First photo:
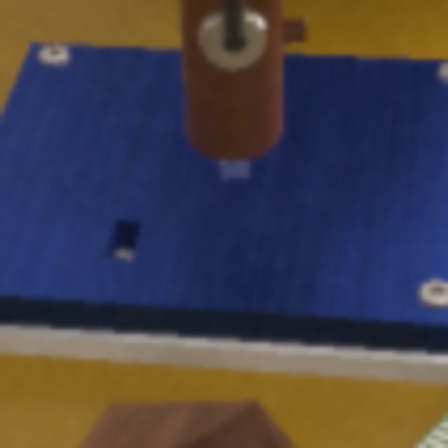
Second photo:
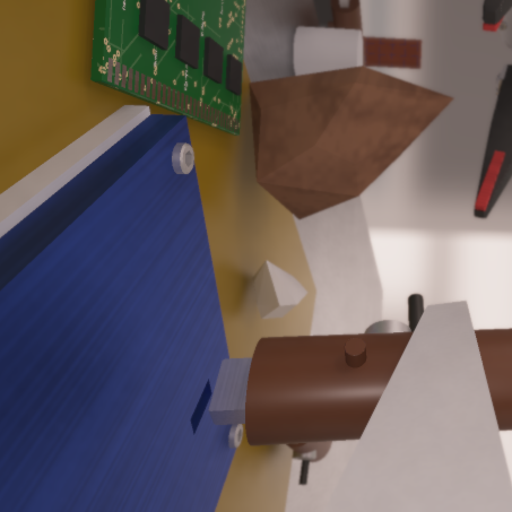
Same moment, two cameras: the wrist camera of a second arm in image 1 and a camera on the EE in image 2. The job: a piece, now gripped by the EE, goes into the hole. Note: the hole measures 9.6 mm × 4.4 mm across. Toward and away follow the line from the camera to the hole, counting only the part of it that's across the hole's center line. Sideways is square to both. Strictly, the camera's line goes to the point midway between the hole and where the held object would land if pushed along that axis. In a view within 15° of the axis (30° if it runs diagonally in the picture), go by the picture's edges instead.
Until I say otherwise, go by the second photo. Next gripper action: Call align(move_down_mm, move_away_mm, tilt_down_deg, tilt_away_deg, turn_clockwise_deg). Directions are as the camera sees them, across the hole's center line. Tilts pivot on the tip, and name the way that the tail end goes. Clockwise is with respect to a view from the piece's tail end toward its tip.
align(2.5, 18.8, 3, -2, 9)

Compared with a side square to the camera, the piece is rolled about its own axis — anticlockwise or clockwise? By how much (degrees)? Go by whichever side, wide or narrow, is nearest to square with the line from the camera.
33° clockwise

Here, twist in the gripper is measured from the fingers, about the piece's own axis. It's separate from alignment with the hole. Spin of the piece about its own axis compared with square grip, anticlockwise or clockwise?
Anticlockwise
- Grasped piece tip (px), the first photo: [234, 160]
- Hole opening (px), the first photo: [123, 239]
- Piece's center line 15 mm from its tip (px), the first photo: [233, 77]
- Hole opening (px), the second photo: [201, 406]
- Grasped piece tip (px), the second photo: [218, 391]
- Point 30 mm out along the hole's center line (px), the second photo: [358, 407]
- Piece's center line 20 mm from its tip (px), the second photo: [342, 385]
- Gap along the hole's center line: 8.6 mm
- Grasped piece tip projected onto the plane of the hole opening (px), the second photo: [163, 390]
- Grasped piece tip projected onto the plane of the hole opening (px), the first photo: [235, 206]

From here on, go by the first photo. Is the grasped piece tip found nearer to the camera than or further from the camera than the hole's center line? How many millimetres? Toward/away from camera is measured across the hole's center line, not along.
7.1 mm further
